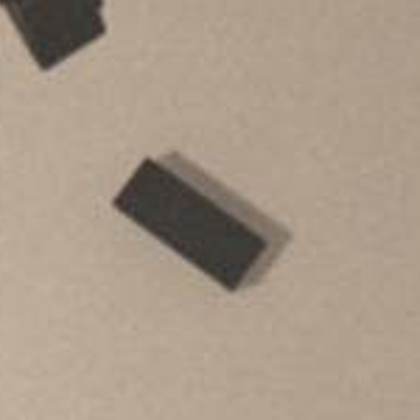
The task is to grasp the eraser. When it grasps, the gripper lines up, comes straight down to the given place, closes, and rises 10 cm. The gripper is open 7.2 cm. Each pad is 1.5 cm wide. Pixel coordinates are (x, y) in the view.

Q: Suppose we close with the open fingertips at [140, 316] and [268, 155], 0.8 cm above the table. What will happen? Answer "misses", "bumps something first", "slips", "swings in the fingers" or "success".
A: success
